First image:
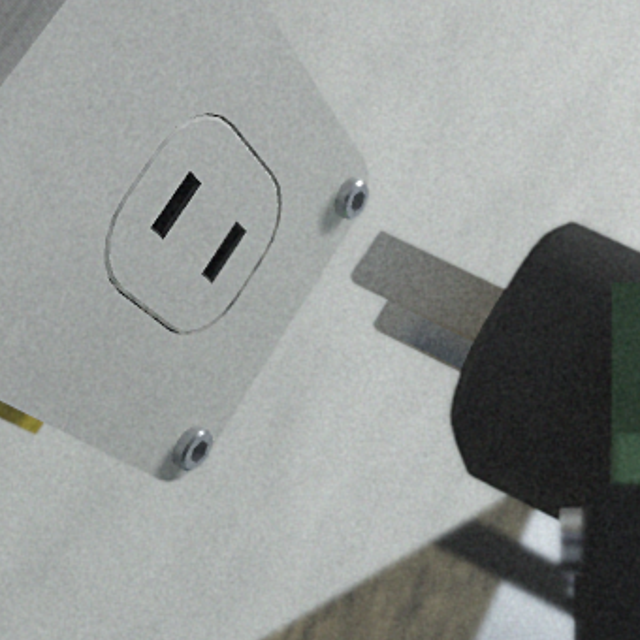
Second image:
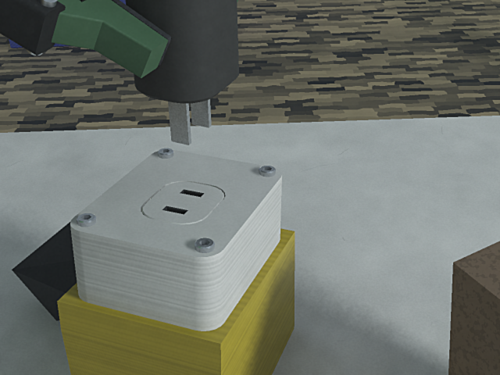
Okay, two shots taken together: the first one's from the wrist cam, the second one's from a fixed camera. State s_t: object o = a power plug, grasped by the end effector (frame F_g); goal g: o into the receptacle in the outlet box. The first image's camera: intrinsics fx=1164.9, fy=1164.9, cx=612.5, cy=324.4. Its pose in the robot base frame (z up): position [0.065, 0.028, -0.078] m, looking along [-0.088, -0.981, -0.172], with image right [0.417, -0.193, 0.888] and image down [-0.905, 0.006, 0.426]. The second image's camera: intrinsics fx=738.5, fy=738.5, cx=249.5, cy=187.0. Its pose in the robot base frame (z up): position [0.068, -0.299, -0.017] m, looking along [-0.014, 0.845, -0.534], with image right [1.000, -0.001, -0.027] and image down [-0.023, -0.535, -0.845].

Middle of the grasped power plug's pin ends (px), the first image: [375, 281]
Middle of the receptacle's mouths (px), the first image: [201, 229]
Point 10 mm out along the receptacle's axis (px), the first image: [269, 261]
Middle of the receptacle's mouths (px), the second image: [183, 201]
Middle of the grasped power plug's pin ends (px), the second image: [191, 134]
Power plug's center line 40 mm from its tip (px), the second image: [183, 9]
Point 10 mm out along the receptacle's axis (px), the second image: [182, 174]
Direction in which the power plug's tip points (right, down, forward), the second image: [0.02, 0.85, 0.53]
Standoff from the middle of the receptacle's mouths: 23.6 mm
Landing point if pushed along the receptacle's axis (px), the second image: [193, 200]
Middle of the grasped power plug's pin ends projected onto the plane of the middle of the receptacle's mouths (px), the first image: [208, 203]
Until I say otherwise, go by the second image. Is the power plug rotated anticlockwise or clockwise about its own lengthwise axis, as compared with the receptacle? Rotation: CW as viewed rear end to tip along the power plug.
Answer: Clockwise
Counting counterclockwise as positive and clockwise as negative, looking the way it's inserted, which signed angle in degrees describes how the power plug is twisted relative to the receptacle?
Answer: -5°
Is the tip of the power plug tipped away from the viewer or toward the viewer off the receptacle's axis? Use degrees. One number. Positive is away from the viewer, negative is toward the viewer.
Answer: 4
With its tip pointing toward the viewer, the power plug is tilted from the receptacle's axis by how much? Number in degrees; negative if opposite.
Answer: -4
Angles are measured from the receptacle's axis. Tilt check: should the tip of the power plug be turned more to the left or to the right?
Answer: left
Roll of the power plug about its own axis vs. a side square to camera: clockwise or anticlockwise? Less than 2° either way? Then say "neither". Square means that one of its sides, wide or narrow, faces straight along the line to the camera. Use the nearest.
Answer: Clockwise
